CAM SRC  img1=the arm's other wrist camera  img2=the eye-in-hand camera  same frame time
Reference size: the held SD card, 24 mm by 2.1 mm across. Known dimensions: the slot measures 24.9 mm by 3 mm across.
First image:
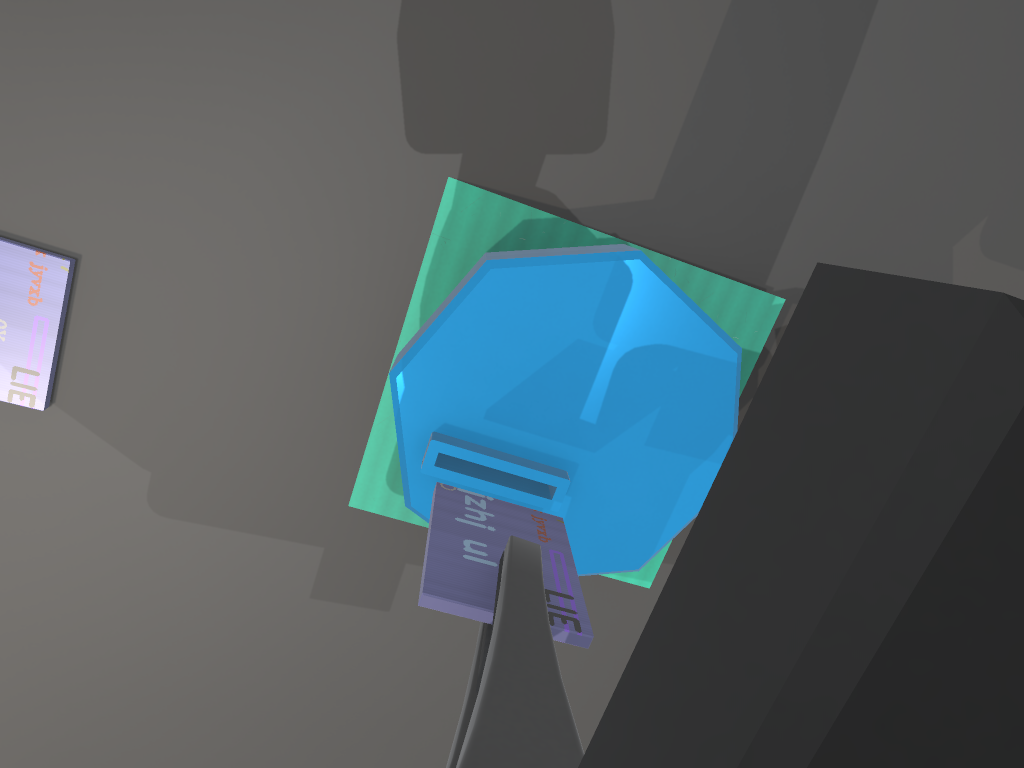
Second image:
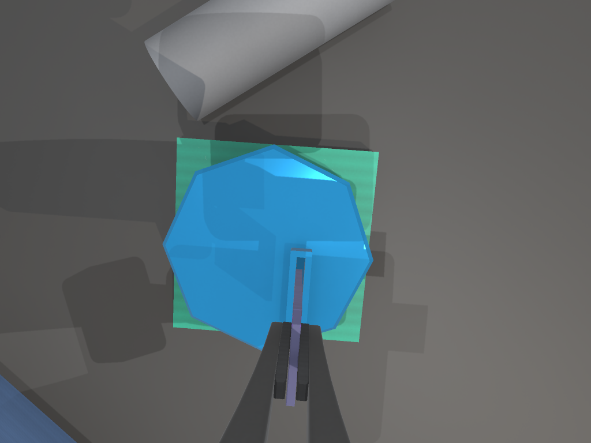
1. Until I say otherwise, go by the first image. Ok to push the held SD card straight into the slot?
Yes. It's lined up and straight, so guide it straight in.
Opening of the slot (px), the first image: (496, 476)
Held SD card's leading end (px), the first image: (498, 504)
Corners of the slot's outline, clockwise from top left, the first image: (438, 452), (557, 487), (551, 500), (434, 465)
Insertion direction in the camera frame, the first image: [-0.06, -0.30, 0.95]
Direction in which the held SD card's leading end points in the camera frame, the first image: [-0.06, -0.30, 0.95]
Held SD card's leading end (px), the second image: (296, 305)
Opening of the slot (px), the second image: (298, 292)
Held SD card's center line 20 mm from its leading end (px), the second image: (294, 334)
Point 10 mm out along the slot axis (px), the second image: (297, 302)
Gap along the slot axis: 12.4 mm
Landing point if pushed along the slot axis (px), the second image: (297, 292)
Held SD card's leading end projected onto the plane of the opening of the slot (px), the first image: (496, 474)
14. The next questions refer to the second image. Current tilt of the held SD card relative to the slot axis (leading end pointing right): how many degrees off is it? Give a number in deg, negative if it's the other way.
0
